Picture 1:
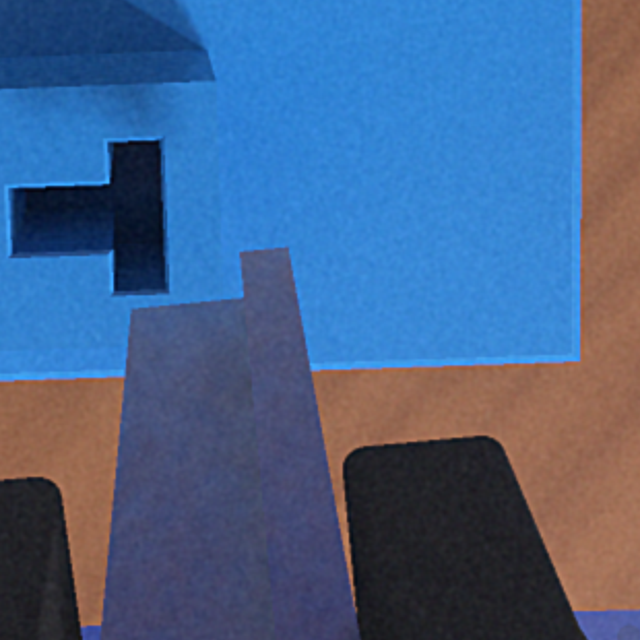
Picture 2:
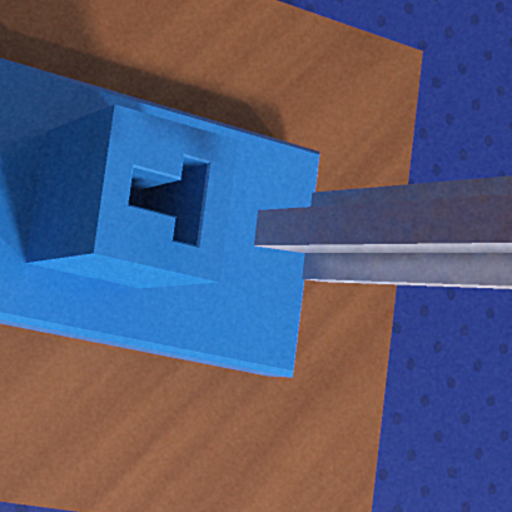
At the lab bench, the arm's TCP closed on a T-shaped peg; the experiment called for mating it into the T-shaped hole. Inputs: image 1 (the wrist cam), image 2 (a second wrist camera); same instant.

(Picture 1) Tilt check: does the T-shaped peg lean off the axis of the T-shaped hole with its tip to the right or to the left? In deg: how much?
1 degree right
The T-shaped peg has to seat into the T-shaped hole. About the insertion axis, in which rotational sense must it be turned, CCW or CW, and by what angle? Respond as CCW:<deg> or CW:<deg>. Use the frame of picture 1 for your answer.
CW:4
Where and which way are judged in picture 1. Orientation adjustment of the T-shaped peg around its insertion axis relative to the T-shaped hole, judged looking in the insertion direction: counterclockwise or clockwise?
clockwise
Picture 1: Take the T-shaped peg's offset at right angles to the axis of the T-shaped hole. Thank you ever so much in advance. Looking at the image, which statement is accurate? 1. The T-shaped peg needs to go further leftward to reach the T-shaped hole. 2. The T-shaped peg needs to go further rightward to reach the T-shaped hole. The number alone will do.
1
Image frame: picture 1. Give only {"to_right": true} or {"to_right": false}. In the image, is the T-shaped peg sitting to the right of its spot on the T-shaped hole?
{"to_right": true}
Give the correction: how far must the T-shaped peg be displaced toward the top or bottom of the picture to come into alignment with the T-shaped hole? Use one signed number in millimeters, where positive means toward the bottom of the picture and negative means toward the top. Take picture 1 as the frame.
-4.3 mm
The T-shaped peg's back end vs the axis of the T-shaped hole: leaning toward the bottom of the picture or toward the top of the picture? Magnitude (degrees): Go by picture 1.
5 degrees down
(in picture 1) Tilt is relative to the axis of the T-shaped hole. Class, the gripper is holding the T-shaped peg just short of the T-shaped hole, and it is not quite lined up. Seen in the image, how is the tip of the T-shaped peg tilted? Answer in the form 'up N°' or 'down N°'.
up 5°
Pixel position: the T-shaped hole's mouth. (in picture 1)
x=86, y=218
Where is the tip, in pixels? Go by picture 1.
x=215, y=331
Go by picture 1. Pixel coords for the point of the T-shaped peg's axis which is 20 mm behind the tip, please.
x=221, y=475
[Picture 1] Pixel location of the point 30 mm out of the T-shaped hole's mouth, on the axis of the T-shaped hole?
x=65, y=345
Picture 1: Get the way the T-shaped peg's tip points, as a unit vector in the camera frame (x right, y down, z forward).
[0.04, -0.24, 0.97]
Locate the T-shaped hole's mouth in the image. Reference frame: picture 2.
x=168, y=194
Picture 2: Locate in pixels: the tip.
x=292, y=233
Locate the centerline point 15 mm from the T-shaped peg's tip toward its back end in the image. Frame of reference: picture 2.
x=393, y=230
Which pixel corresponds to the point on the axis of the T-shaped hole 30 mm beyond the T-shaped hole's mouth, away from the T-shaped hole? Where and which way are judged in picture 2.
x=351, y=154
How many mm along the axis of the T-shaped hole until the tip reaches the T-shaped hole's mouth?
13.3 mm
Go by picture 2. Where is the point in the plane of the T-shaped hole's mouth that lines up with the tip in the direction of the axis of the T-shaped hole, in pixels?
x=218, y=243
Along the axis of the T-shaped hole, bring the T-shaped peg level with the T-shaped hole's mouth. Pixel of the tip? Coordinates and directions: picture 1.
x=207, y=276
